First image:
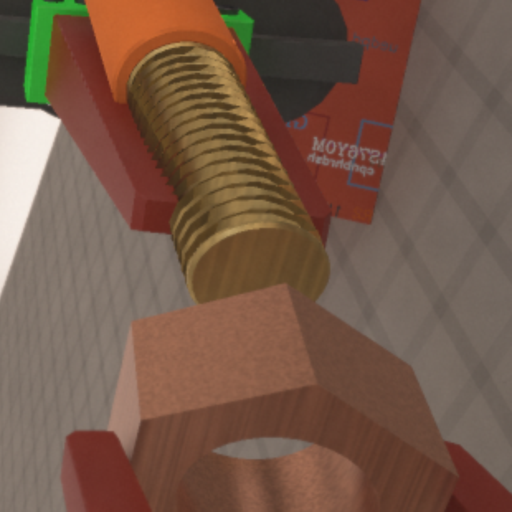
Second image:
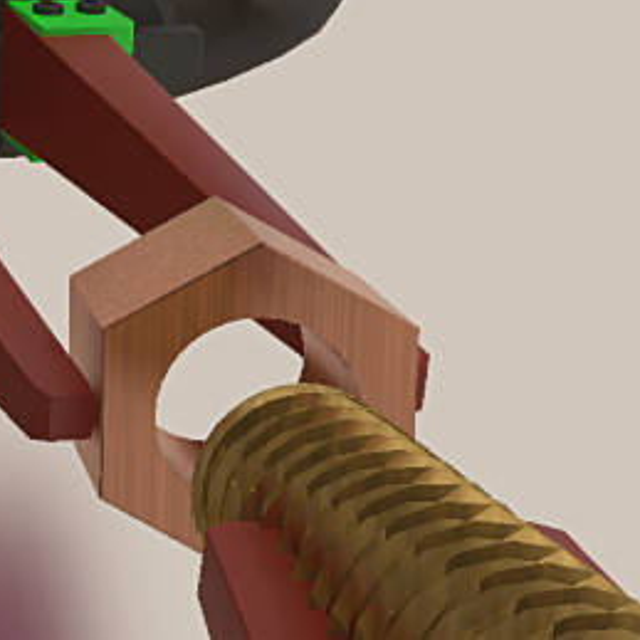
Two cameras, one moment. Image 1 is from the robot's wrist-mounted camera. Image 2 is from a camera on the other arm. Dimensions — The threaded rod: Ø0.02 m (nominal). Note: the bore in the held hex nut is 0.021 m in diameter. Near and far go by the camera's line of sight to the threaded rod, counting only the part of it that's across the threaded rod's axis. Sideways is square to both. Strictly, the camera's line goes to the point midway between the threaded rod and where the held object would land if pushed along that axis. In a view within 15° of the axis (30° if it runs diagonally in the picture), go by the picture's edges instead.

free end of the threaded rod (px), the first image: (258, 278)
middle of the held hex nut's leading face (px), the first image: (250, 397)
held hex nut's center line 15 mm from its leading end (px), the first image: (272, 493)
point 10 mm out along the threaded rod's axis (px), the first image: (279, 328)
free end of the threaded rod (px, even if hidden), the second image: (293, 485)
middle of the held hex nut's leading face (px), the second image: (258, 415)
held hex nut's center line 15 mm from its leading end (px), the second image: (215, 360)
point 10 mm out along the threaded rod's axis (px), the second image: (246, 442)
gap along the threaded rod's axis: 21.1 mm
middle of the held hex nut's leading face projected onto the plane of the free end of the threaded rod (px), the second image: (359, 503)
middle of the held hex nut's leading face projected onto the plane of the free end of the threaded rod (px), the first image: (211, 284)
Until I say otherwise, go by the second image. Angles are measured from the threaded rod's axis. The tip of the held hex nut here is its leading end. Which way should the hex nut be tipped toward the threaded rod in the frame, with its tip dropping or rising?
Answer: rising
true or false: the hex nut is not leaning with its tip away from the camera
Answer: true
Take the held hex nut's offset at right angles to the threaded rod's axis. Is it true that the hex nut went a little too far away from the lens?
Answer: Yes
